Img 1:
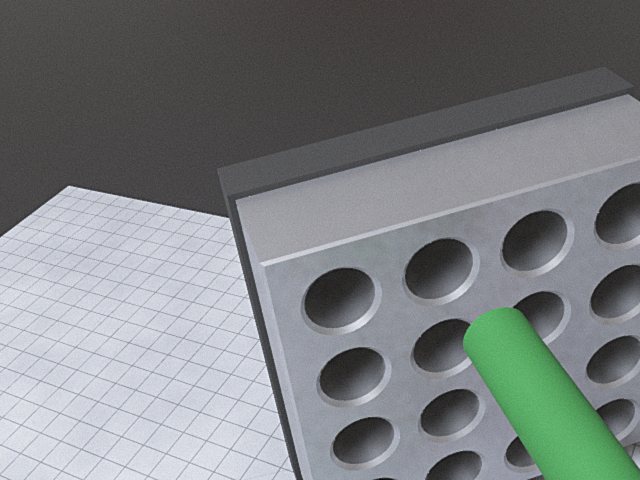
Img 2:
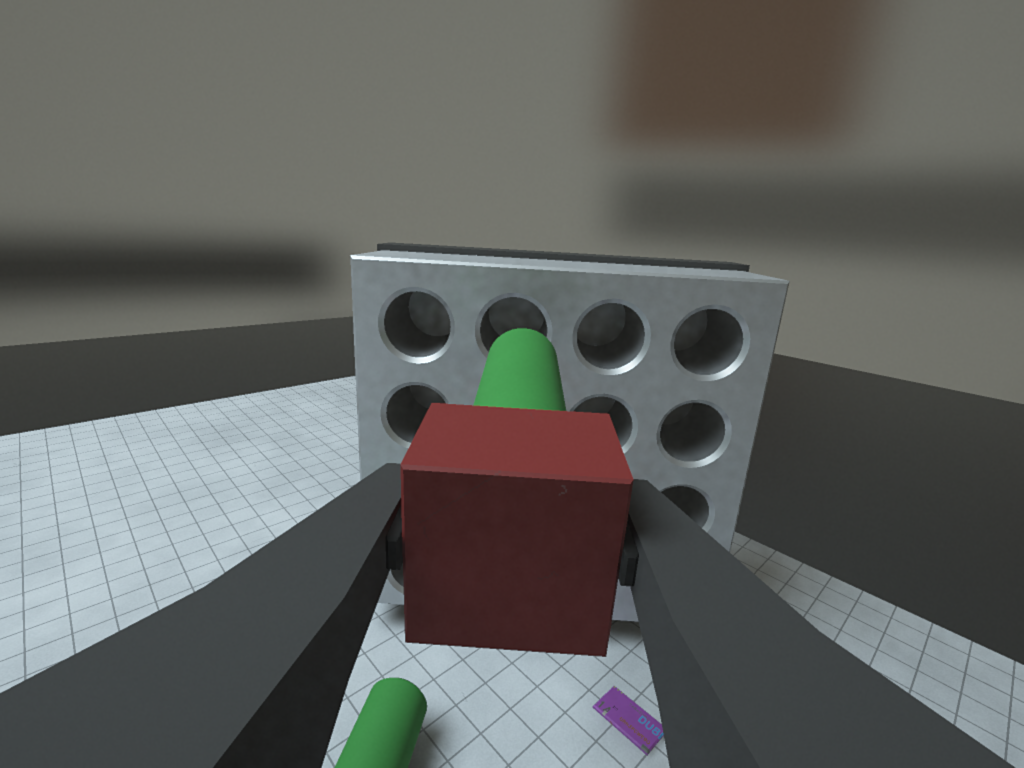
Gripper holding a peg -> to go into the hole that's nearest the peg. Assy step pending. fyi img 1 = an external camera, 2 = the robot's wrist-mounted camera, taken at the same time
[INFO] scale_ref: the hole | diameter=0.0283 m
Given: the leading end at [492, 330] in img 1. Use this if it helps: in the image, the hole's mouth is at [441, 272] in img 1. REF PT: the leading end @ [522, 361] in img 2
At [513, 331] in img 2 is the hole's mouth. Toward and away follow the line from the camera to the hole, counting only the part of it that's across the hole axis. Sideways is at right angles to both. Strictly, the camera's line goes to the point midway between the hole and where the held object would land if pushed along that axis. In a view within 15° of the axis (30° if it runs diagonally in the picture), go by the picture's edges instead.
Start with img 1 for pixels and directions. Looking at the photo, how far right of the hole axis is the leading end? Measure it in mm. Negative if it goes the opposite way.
+3
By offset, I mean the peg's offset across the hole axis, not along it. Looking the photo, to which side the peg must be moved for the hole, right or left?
Left
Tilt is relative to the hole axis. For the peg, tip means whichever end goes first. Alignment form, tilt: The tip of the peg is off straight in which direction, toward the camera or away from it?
The tip is off straight by 2° toward the camera.
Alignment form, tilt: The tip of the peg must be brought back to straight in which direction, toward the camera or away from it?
The tip must be brought back 2° away from the camera.
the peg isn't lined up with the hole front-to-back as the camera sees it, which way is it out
back, away from the camera
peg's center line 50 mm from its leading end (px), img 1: [564, 434]
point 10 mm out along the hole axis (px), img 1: [451, 287]
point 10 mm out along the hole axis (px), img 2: [512, 336]
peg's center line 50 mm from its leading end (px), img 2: [519, 417]
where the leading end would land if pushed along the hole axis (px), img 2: [523, 339]
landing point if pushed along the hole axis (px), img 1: [452, 274]
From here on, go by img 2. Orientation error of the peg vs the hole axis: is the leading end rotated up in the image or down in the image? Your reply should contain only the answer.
up
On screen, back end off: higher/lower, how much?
Lower, 2°
